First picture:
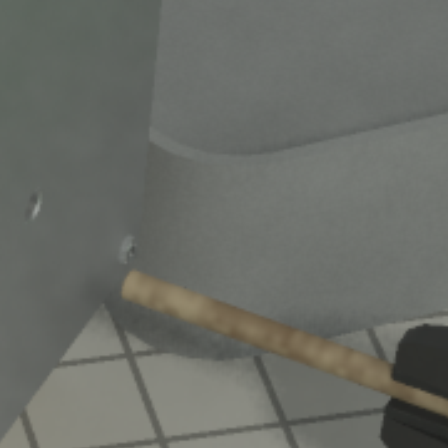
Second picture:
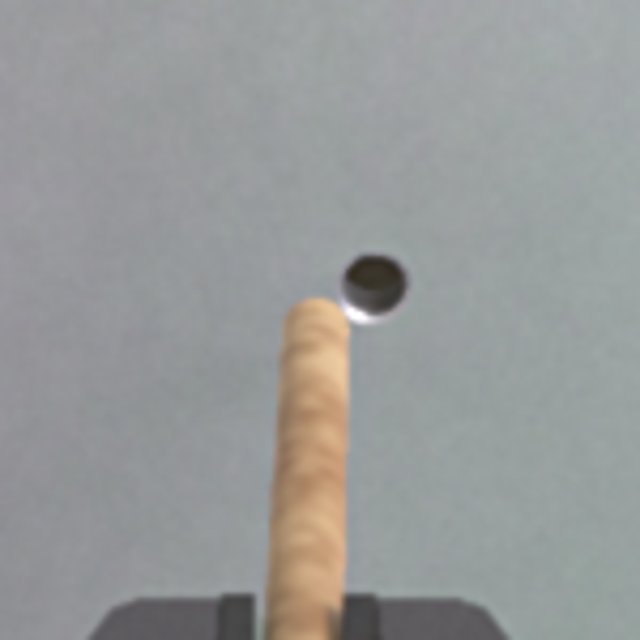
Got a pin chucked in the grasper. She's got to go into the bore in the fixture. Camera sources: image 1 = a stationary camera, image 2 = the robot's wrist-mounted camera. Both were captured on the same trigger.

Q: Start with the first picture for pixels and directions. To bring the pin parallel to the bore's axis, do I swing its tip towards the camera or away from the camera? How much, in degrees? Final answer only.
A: Away, 1 degree

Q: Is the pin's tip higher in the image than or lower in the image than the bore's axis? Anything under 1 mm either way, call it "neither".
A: Lower

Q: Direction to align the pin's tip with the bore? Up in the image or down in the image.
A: Up
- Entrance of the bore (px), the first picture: [33, 206]
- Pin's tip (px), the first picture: [126, 283]
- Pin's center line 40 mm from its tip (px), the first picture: [415, 388]
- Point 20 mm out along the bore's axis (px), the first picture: [171, 254]
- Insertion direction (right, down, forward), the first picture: [-0.88, -0.35, 0.33]
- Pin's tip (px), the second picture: [315, 327]
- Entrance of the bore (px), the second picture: [374, 287]
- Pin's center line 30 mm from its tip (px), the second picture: [305, 564]
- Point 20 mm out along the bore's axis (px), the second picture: [379, 417]
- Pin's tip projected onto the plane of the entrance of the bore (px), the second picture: [315, 229]
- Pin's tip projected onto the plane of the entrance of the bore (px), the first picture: [17, 244]
